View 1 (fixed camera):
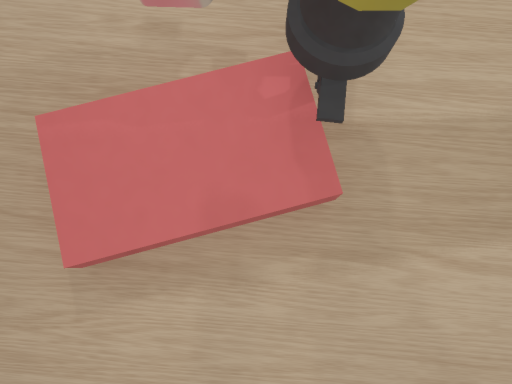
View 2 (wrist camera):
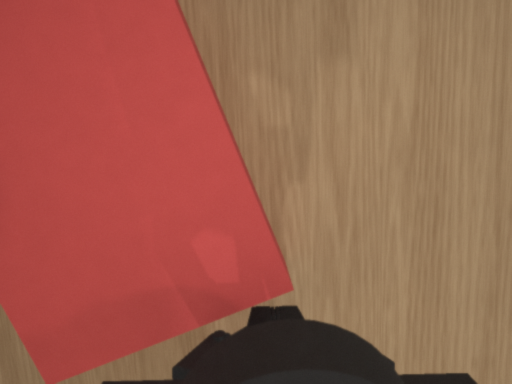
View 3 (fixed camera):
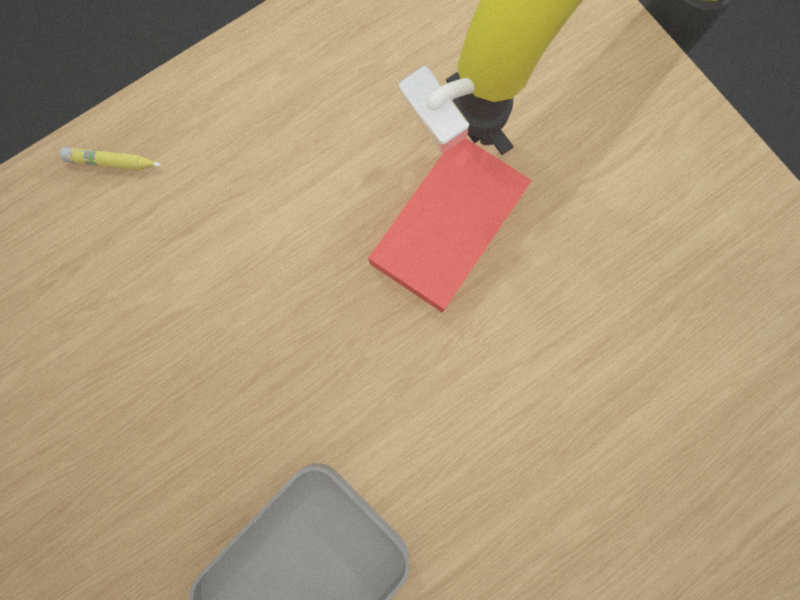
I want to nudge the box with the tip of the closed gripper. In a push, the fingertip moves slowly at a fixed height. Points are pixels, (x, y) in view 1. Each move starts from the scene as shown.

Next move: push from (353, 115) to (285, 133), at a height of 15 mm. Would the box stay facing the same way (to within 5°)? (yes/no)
yes

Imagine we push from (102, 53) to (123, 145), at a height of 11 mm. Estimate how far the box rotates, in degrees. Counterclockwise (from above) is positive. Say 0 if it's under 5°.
20

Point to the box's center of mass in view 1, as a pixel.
(189, 159)

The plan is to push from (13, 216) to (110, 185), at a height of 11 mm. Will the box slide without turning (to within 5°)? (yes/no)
yes

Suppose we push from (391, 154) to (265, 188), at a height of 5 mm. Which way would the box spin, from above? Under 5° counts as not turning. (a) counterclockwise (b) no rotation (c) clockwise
c

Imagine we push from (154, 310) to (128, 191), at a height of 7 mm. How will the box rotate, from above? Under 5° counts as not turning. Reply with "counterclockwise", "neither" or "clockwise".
clockwise

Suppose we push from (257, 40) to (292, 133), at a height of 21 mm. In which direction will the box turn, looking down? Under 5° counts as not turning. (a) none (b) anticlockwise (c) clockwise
c

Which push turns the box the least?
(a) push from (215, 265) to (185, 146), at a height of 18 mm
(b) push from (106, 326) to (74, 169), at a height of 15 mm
(a)
